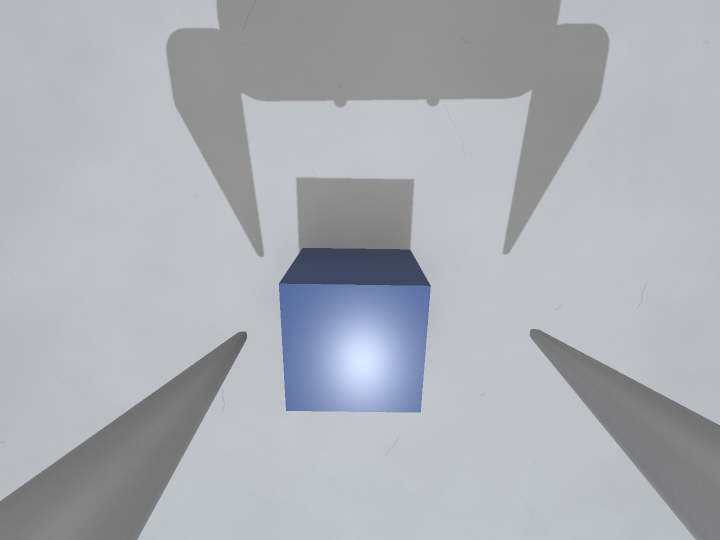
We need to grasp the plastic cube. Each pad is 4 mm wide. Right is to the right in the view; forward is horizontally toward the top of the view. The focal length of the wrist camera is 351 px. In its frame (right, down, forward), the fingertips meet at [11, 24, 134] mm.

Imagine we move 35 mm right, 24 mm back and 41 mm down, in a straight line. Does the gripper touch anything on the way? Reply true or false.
true

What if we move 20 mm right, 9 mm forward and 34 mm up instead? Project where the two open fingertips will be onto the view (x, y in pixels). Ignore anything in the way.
[278, 364] and [662, 361]

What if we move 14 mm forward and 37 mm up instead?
[200, 351] and [600, 348]

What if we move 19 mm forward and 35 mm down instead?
[266, 261] and [500, 259]

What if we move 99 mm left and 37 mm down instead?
[64, 298] and [288, 296]

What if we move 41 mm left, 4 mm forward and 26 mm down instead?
[172, 299] and [412, 297]

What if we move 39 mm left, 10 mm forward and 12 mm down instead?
[158, 299] and [423, 297]

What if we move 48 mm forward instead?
[233, 207] and [550, 204]
